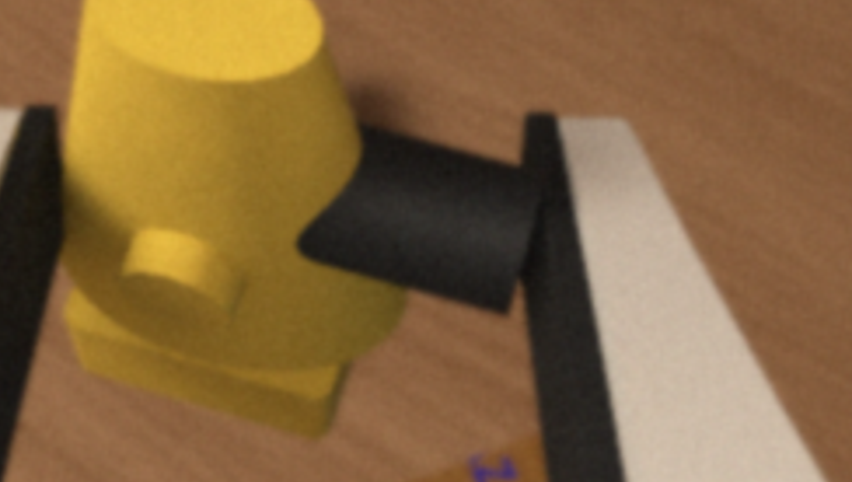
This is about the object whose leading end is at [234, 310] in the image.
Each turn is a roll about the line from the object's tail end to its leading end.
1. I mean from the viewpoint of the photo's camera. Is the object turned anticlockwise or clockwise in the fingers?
Clockwise
